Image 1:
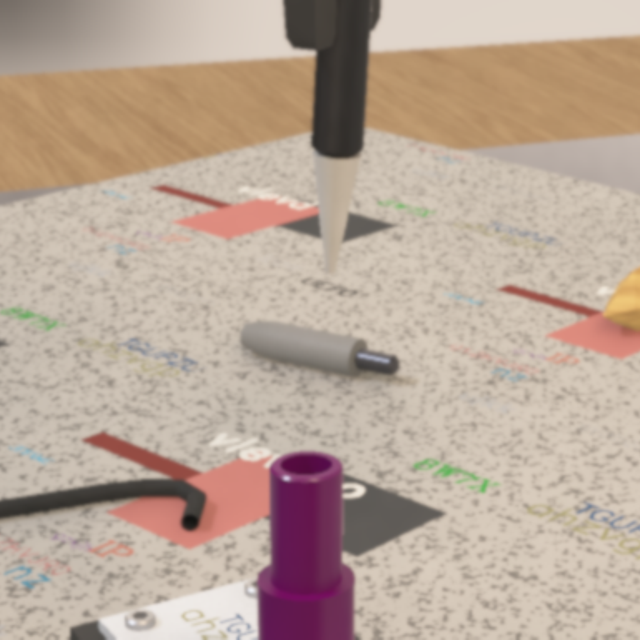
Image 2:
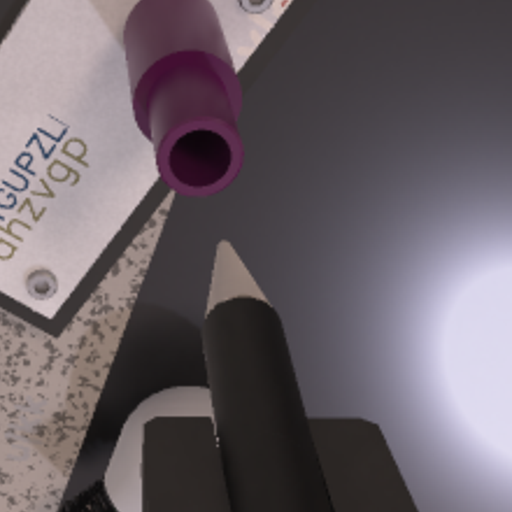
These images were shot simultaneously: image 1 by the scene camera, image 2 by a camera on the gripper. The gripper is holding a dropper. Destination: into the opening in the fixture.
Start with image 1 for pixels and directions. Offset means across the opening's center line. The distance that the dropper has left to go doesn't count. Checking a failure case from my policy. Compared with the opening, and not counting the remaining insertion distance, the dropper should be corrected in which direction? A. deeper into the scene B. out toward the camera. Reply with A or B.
A
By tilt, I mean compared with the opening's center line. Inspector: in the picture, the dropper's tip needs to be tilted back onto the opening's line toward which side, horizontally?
Right
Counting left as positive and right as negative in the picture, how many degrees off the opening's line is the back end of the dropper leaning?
-3°
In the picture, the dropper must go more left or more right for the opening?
More left
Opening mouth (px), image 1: [306, 464]
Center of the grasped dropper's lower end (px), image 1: [330, 272]
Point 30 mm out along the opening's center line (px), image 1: [306, 278]
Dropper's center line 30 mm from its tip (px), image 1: [341, 74]
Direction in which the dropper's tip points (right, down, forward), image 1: [-0.09, 0.95, 0.29]
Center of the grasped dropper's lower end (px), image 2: [224, 246]
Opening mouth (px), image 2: [200, 158]
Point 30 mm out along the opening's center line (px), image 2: [225, 270]
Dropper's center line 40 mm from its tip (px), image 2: [267, 453]
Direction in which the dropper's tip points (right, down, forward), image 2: [0.06, -0.51, 0.86]
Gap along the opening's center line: 31 mm
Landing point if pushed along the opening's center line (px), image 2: [197, 132]
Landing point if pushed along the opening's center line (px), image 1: [329, 467]
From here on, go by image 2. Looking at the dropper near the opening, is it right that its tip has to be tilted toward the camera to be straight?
Yes
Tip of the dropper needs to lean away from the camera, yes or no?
No
